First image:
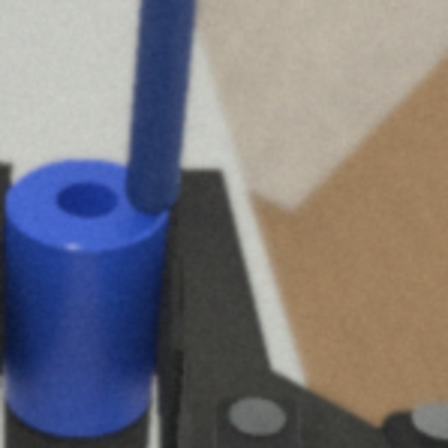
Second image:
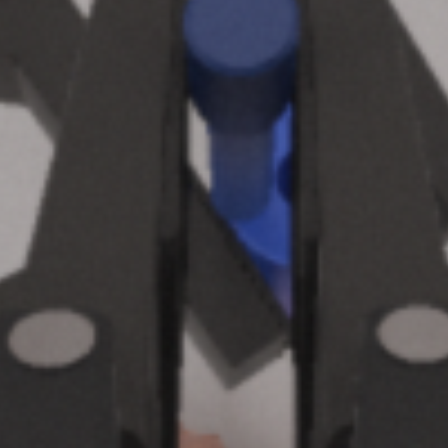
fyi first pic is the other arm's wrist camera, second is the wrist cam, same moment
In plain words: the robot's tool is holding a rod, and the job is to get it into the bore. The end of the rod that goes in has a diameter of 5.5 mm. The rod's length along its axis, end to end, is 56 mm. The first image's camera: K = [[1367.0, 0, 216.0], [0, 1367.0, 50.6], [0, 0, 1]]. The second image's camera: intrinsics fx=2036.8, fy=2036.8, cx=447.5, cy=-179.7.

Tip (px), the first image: (149, 210)
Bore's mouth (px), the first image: (87, 199)
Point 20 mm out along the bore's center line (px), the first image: (94, 28)
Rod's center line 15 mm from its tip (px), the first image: (161, 82)
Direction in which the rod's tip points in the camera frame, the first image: [-0.10, 0.89, 0.44]
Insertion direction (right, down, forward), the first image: [-0.08, 0.89, 0.46]
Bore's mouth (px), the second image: (311, 177)
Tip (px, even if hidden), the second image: (241, 198)
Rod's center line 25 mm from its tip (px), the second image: (241, 132)
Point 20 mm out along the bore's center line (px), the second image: (319, 118)
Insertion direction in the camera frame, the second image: [-0.10, 0.41, 0.91]
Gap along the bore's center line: 0.2 mm
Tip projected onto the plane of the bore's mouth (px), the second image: (241, 198)
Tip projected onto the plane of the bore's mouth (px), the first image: (149, 212)

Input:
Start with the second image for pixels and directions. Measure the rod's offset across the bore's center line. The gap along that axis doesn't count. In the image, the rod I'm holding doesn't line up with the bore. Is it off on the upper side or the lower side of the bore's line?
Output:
lower

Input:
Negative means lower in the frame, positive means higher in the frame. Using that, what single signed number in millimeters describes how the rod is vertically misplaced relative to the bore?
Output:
-2.2 mm

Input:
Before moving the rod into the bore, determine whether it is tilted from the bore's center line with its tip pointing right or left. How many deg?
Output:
0°

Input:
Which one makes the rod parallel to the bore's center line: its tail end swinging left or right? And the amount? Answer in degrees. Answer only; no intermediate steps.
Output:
0°

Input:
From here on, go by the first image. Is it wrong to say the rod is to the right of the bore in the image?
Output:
No

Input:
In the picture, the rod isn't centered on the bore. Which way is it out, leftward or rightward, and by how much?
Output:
Rightward, 6.5 mm
